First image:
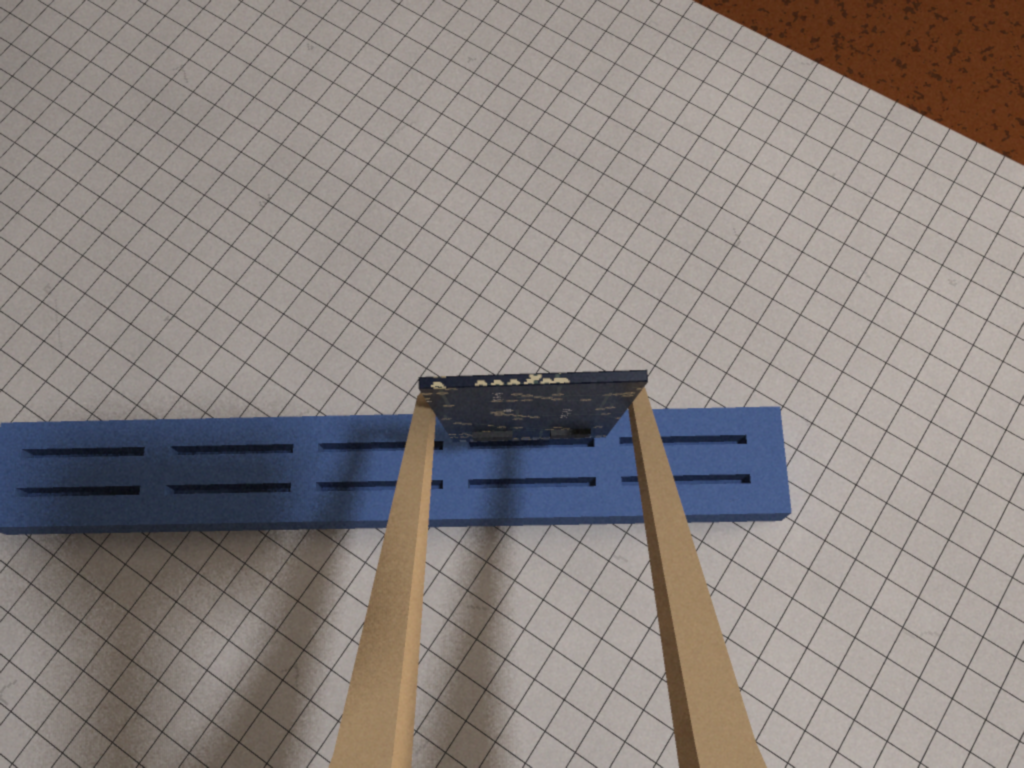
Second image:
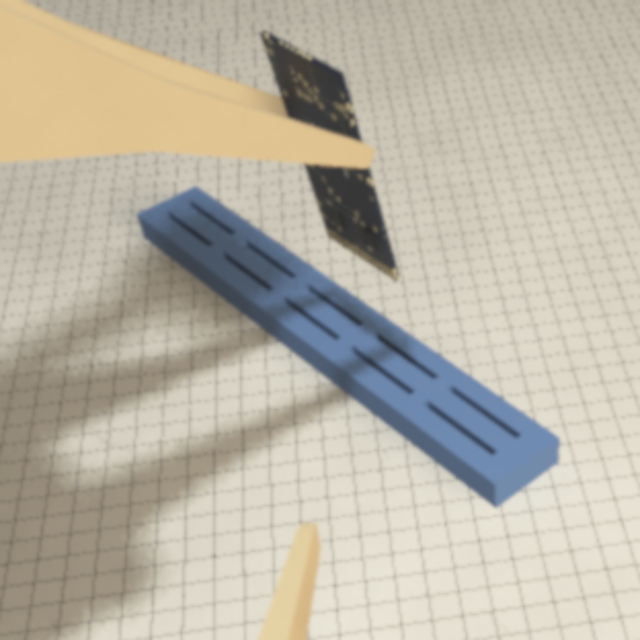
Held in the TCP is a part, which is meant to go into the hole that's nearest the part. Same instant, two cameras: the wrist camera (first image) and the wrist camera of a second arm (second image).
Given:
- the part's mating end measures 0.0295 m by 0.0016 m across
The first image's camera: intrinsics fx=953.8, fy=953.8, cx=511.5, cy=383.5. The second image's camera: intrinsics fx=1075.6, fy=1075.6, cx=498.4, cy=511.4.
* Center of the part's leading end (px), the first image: (529,435)
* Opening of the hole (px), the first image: (531,482)
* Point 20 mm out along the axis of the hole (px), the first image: (530,462)
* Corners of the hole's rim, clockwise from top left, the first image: (467,479), (595,476), (596,486), (467,488)
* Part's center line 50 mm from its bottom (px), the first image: (532,395)
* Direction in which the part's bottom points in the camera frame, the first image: [0.01, 0.17, 0.99]
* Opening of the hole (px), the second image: (380,369)
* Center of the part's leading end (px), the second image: (363,257)
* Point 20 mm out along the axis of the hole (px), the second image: (373,318)
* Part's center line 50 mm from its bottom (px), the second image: (315,102)
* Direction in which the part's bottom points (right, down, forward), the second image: [0.13, 0.55, 0.82]
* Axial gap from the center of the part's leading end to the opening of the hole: 41.4 mm
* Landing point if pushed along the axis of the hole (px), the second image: (379,369)
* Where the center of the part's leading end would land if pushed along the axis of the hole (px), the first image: (531,483)
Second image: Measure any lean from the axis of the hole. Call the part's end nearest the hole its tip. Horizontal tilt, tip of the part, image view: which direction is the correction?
Left
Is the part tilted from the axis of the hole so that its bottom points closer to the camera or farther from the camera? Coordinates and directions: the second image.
Farther
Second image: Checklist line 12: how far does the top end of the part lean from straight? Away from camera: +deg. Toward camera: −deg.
-6°
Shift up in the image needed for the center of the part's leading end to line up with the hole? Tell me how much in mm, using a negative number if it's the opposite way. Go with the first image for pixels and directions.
+0.2
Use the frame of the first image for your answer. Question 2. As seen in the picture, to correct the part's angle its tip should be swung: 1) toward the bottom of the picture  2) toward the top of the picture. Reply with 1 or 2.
1
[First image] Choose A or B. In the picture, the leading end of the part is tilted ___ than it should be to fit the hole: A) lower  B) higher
B
